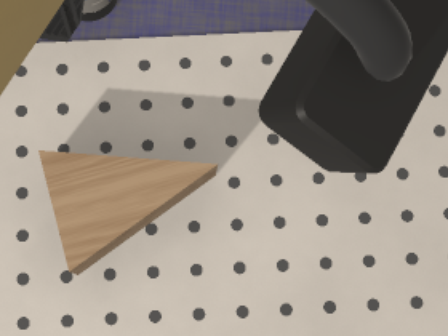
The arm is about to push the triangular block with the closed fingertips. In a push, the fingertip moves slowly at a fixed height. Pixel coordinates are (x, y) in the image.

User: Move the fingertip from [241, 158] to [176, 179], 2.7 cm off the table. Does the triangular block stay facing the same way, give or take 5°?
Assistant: Yes.
